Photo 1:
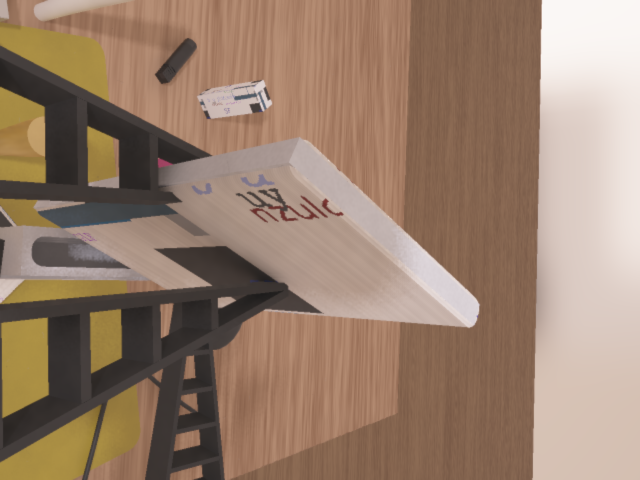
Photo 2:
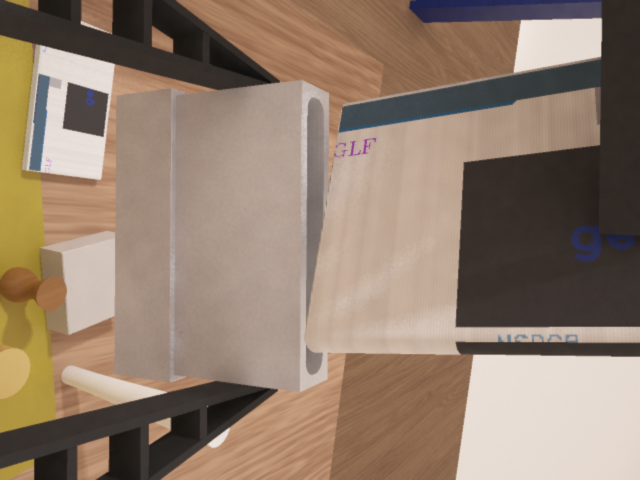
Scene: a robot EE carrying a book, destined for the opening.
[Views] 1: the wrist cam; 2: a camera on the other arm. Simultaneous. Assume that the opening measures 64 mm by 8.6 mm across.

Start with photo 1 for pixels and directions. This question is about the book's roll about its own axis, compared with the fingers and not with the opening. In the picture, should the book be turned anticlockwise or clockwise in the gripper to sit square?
anticlockwise
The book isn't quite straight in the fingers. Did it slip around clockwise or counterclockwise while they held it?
It slipped around clockwise, 30.6 degrees.
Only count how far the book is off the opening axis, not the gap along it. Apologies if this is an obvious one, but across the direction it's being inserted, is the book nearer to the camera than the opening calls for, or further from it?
nearer
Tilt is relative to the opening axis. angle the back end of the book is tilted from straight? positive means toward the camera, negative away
+4.4°
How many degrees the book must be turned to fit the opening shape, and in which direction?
26.8° counterclockwise
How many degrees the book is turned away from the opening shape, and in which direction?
26.8° clockwise
